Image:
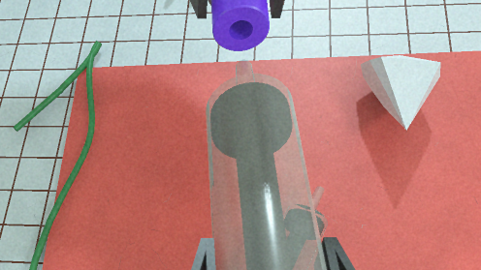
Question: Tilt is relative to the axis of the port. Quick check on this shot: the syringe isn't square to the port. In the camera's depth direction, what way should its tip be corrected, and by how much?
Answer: Toward the camera, 10°
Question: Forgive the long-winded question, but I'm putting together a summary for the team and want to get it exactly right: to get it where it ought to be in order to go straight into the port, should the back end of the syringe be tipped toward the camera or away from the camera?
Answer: Away
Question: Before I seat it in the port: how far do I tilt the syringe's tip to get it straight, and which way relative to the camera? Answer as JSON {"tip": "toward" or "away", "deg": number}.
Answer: {"tip": "toward", "deg": 10}
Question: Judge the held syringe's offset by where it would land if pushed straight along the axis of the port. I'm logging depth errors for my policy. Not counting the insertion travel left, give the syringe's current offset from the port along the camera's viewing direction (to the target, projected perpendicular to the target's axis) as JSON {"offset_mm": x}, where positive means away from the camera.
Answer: {"offset_mm": 2}
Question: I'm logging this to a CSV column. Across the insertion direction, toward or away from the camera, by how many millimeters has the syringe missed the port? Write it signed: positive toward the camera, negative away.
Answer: -2
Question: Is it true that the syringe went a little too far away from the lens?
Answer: Yes
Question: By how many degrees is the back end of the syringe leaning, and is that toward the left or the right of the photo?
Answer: 2°, toward the right.
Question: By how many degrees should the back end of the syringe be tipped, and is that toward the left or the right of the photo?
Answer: 2°, toward the left.
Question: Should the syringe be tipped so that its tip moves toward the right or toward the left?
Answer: Its tip should move toward the right.
